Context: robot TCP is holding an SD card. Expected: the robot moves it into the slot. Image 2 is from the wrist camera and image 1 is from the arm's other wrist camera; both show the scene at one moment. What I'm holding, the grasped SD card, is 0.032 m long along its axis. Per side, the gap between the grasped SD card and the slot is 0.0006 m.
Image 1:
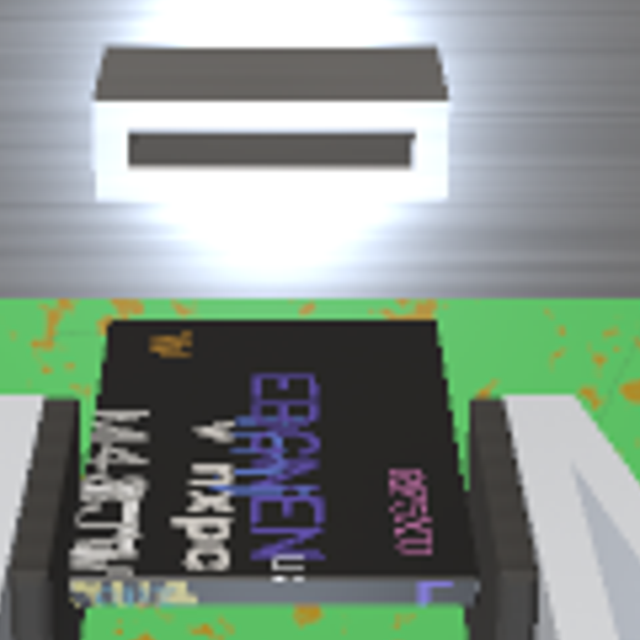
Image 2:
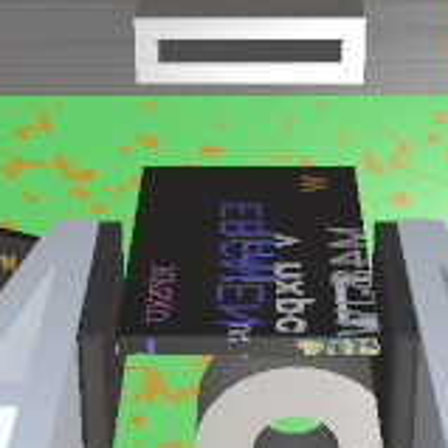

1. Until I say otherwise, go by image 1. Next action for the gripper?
It's lined up and straight, so slide it straight in.
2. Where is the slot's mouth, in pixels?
(271, 151)
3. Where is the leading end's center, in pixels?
(272, 330)
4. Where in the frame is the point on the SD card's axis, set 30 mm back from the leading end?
(274, 572)
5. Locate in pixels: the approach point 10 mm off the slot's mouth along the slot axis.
(270, 197)
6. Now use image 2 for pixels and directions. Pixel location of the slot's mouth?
(250, 51)
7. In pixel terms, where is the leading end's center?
(248, 173)
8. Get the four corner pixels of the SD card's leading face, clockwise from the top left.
(143, 165), (354, 165), (354, 182), (143, 181)
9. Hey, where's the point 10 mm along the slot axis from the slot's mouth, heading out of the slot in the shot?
(250, 82)
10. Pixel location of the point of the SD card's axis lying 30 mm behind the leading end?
(247, 334)
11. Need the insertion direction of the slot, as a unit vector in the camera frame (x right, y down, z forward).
[0.00, -0.36, 0.93]
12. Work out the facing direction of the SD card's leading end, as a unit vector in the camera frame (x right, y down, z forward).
[0.00, -0.36, 0.93]
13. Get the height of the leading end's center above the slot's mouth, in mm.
34 mm
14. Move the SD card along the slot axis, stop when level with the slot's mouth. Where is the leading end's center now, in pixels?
(248, 52)
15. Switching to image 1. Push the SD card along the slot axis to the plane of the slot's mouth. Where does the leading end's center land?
(273, 149)
